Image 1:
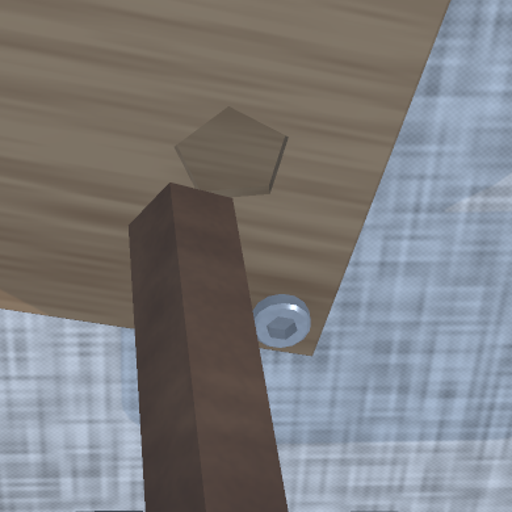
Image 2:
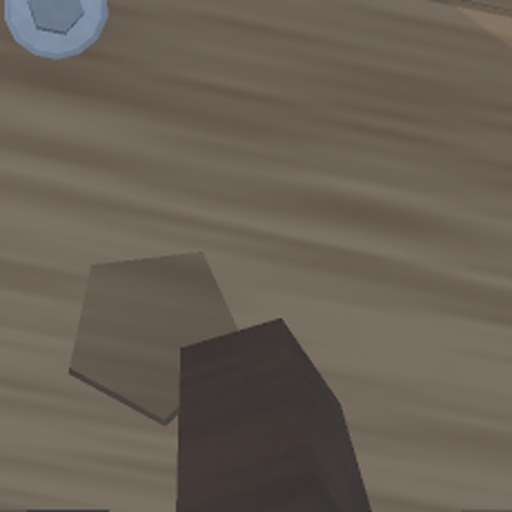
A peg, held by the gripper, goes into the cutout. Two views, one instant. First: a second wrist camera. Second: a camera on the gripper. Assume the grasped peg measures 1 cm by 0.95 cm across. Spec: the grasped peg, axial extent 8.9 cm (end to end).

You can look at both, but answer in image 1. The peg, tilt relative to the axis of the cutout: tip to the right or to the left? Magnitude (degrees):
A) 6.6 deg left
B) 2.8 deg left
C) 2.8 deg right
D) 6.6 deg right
B
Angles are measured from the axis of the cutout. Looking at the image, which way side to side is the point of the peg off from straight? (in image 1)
Left
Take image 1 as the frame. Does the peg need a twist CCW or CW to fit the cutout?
It needs a 10.3° twist CW.
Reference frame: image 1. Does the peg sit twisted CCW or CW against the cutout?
It sits twisted 10.3° CCW.
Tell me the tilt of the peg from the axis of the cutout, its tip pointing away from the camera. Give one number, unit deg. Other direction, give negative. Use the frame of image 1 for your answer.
-2.8
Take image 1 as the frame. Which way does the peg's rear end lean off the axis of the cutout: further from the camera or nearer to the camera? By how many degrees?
further, 2.8 deg
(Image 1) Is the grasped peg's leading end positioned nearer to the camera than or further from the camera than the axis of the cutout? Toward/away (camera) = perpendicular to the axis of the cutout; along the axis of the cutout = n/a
nearer
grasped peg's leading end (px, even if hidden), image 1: [184, 220]
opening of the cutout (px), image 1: [232, 157]
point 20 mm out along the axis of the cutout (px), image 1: [245, 281]
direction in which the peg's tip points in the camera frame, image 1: [-0.10, -0.59, 0.80]
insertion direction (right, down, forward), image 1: [-0.05, -0.55, 0.83]
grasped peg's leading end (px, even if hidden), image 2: [251, 399]
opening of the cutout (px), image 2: [155, 333]
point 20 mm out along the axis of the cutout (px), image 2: [168, 431]
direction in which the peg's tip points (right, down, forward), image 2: [-0.03, -0.01, 1.00]
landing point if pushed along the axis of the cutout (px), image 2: [235, 344]
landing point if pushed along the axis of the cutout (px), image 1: [181, 150]
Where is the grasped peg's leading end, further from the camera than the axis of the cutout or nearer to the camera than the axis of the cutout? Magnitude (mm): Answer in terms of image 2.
further, 1.8 mm
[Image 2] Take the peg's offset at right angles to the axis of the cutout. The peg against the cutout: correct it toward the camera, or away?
toward the camera
